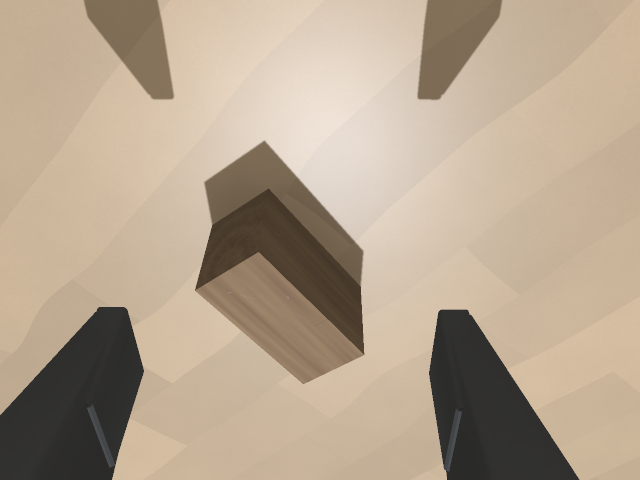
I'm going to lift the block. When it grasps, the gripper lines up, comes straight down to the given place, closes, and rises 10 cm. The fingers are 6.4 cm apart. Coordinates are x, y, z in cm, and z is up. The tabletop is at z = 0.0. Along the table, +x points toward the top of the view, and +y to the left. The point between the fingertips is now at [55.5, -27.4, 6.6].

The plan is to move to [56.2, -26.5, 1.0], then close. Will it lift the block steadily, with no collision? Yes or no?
No
